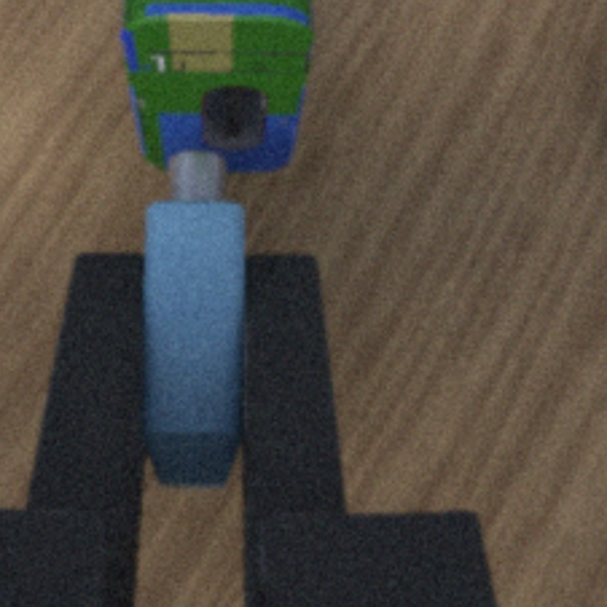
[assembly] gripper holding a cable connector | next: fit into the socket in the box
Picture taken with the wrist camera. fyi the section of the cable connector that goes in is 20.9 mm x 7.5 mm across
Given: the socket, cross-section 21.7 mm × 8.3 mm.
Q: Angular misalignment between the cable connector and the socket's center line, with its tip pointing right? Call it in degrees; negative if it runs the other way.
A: 0.0
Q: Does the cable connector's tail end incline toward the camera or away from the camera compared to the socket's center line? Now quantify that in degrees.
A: 0.0°
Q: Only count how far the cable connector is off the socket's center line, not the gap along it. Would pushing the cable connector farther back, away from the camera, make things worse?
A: Yes
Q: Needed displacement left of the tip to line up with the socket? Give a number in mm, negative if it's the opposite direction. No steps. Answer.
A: -5.0
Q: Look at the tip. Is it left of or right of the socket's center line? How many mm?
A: Left, 5.0 mm
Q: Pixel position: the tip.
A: (198, 177)
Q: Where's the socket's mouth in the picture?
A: (234, 120)
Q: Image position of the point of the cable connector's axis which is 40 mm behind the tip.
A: (193, 462)
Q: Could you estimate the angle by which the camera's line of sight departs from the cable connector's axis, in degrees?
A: 69.5°
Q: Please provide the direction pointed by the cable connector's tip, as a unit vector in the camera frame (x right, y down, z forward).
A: [0.01, -0.95, 0.30]
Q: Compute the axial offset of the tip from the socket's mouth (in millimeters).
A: 7.1 mm
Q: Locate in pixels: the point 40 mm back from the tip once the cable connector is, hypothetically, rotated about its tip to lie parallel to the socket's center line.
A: (193, 462)
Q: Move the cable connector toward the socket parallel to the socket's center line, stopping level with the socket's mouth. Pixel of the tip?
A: (199, 131)
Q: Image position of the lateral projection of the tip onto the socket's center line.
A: (233, 167)
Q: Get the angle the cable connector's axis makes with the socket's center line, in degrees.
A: 0.0°
